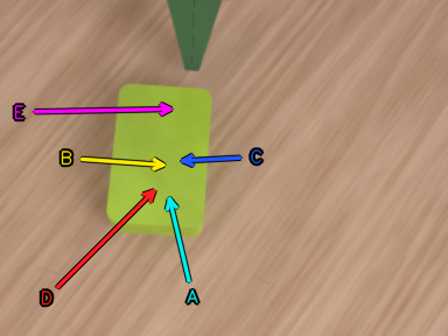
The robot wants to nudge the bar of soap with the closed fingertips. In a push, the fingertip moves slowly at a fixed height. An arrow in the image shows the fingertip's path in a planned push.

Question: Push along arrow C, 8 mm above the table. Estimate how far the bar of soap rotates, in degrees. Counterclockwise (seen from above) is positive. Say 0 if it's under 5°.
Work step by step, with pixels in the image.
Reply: The push goes from (239, 157) to (183, 160).
In the image, it goes mostly left.
The center of mass is at (160, 160).
The push's line passes through the center of mass.
Pushing left, through the center of mass, slides it with almost no turn.
Answer: 0
